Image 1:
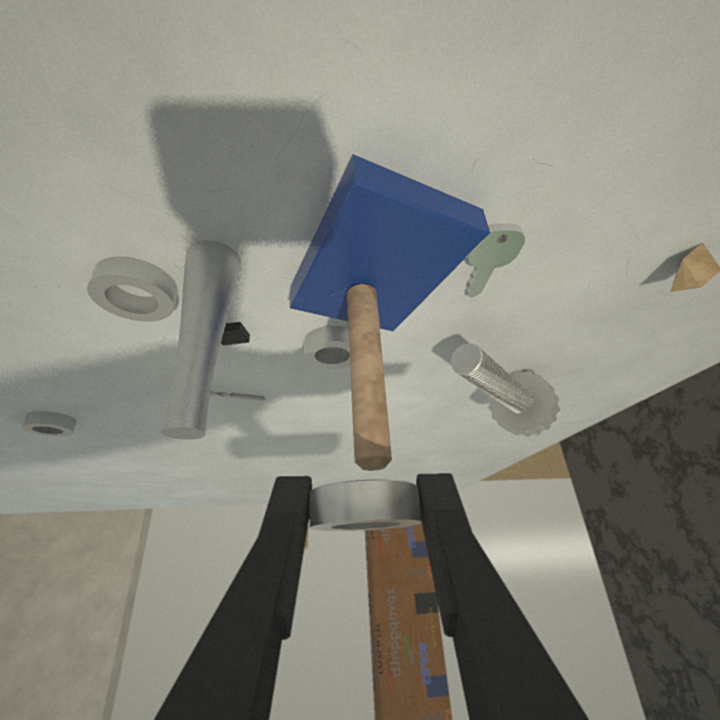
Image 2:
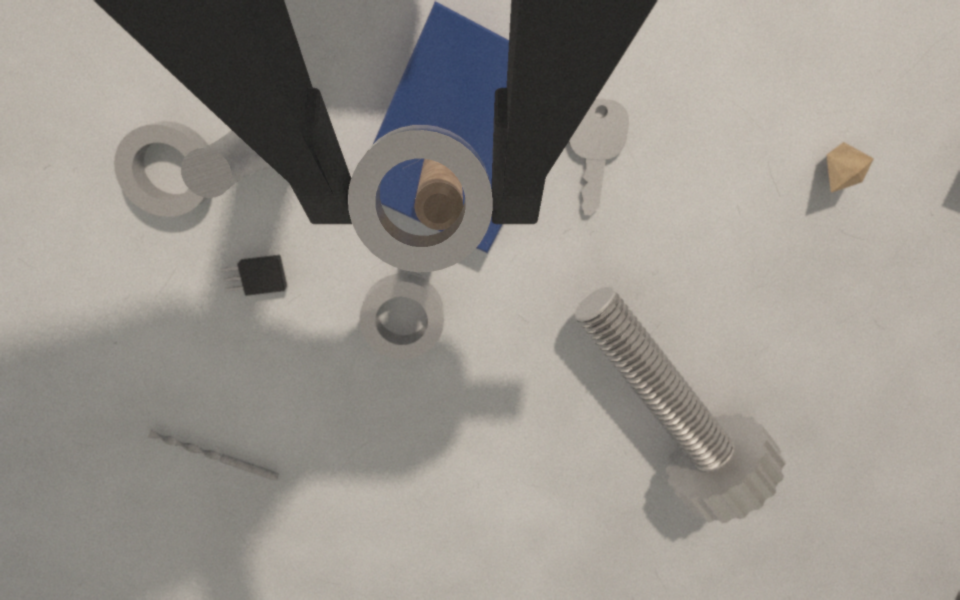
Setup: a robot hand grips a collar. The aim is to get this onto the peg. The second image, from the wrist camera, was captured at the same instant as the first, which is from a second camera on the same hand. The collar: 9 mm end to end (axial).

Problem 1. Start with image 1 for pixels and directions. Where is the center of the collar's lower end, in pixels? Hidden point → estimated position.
[363, 490]
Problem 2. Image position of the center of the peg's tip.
[373, 468]
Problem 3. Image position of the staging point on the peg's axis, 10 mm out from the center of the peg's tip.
[376, 506]
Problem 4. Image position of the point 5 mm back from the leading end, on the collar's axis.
[364, 510]
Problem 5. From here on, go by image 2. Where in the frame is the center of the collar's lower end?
[422, 194]
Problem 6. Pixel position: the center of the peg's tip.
[438, 208]
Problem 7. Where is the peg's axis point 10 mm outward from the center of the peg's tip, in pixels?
[437, 220]
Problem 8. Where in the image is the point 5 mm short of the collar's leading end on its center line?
[421, 199]
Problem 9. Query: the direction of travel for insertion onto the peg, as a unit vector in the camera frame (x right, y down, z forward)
[-0.04, -0.36, 0.93]
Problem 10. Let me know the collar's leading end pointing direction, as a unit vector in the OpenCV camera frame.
[-0.03, -0.35, 0.93]
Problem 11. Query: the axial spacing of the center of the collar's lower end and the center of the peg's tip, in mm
6.5
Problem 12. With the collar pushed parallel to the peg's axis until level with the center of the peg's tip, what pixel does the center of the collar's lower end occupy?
[423, 187]
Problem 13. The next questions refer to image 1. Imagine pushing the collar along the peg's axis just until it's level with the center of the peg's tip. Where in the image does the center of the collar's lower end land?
[362, 465]
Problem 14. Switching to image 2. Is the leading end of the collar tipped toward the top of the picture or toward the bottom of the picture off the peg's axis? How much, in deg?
0 degrees
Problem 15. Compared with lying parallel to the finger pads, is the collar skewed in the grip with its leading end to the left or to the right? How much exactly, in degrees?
2 degrees left
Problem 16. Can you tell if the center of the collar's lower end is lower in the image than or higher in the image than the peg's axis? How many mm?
4.6 mm higher
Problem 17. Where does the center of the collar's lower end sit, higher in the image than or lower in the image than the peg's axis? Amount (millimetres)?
4.6 mm higher
